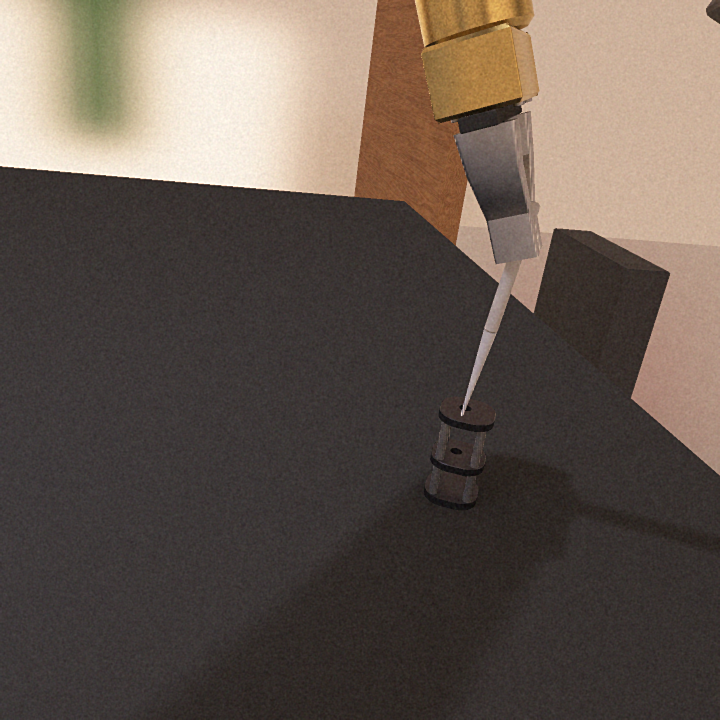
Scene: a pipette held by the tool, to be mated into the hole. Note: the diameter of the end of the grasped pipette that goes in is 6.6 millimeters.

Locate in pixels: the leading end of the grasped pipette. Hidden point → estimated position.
(461, 415)

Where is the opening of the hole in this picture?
(465, 408)

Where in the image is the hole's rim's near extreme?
(464, 410)

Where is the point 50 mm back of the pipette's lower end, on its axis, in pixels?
(489, 332)

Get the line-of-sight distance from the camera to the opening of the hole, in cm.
39.0 cm

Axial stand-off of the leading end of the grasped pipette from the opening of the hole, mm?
2.0 mm

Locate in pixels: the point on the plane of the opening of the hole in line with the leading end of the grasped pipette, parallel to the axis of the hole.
(461, 418)

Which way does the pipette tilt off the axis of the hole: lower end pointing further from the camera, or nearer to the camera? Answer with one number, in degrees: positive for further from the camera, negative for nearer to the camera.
2

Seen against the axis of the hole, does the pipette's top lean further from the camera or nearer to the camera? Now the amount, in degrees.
nearer, 2°

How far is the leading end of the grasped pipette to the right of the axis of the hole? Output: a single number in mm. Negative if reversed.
-1.1

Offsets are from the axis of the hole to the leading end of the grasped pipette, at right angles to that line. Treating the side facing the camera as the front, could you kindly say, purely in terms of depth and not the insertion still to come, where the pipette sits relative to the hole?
In front of it

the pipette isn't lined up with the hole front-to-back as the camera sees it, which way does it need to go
back, away from the camera

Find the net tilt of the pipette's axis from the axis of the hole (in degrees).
6°
